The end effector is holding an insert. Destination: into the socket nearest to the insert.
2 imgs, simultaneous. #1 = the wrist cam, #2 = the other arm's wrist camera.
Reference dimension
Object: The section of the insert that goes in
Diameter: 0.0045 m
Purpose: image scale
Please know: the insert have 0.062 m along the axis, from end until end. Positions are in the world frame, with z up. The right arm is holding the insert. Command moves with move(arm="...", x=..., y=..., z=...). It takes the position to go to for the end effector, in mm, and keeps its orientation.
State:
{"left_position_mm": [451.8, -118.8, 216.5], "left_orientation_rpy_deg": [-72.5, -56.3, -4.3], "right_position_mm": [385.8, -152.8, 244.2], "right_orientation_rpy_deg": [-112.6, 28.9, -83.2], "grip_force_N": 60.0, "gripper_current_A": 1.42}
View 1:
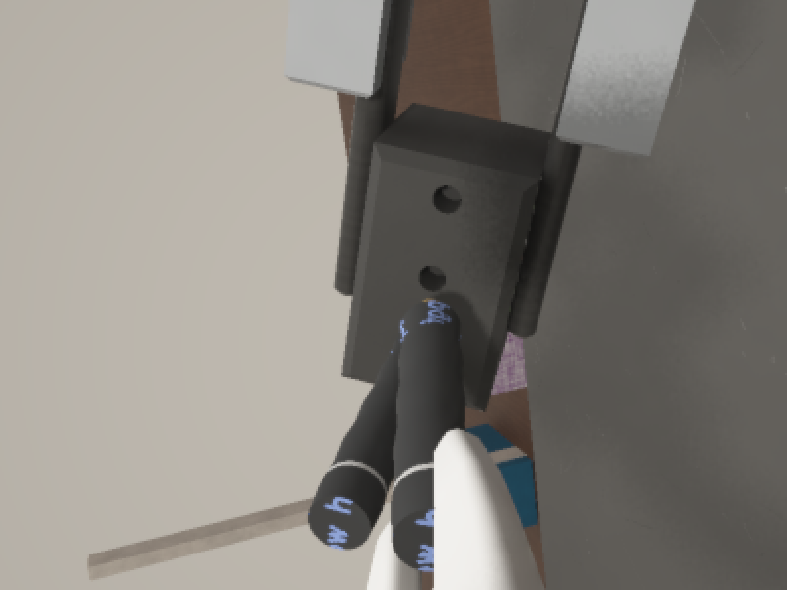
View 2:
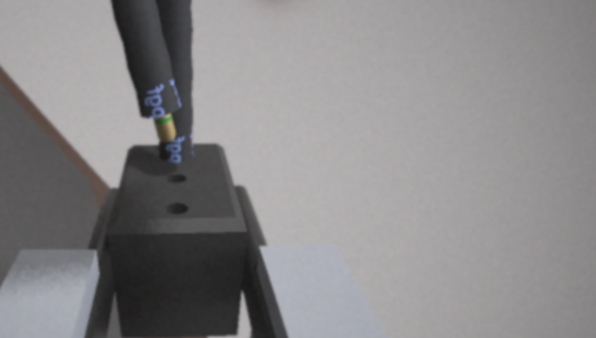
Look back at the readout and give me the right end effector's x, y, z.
[385.8, -152.8, 244.2]
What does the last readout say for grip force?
60.0 N
